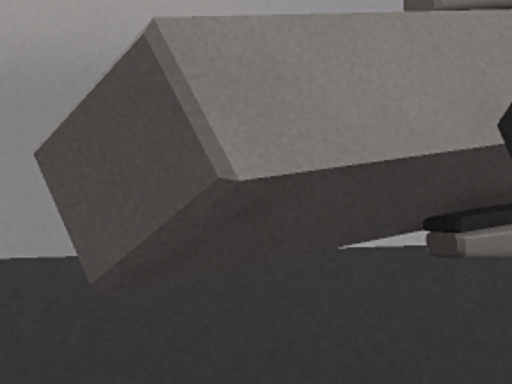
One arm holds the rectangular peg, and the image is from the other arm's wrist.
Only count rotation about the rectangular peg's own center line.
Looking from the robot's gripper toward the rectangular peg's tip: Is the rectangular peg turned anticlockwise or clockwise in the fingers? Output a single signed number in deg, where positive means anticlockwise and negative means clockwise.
-29
